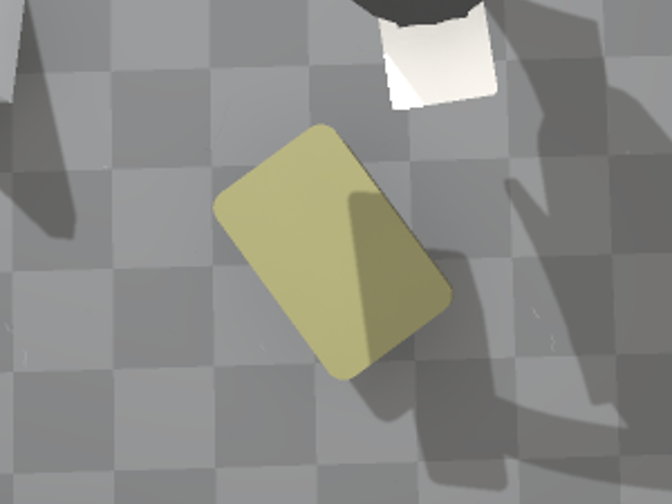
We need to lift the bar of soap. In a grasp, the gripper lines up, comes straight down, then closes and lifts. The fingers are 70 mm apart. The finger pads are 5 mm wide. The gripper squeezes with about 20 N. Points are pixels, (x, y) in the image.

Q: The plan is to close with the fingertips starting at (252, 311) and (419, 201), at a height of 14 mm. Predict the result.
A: It's held firmly, and lifts cleanly.
